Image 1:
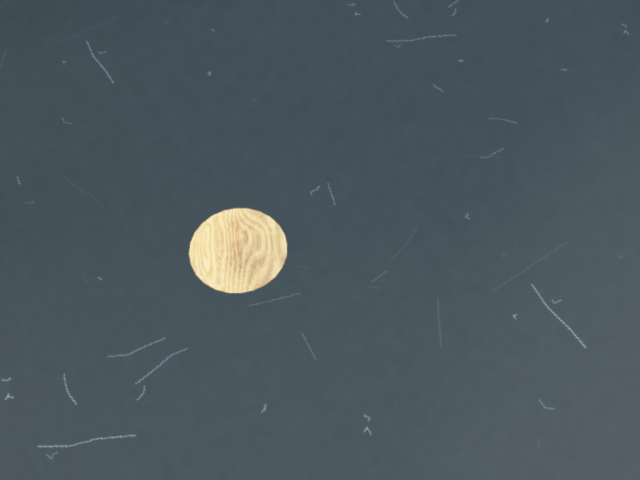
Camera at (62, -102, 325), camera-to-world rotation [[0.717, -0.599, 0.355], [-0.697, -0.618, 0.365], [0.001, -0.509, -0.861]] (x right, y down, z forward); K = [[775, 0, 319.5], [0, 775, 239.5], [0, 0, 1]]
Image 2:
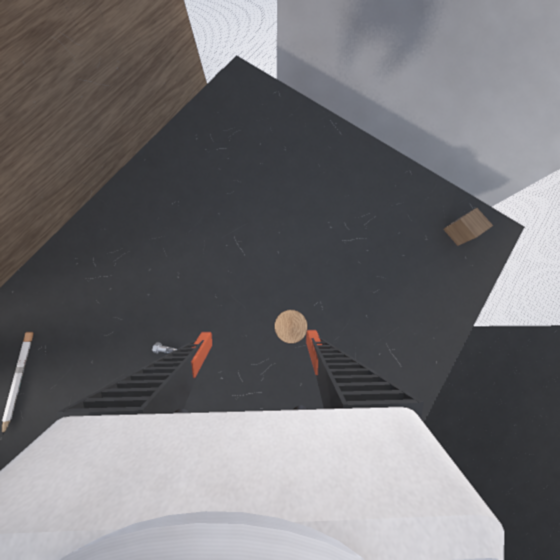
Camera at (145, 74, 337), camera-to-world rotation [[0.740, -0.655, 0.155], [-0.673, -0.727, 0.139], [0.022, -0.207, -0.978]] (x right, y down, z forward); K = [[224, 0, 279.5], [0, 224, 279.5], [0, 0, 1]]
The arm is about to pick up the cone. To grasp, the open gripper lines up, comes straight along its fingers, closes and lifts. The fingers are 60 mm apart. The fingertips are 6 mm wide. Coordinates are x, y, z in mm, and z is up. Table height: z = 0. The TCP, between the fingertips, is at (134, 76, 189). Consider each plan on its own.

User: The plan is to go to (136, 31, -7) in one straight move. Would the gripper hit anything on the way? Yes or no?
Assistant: Yes

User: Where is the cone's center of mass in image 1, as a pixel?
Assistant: (237, 245)

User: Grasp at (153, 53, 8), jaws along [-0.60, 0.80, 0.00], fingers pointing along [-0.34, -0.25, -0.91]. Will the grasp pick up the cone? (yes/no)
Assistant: no

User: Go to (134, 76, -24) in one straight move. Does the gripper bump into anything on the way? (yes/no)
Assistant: yes
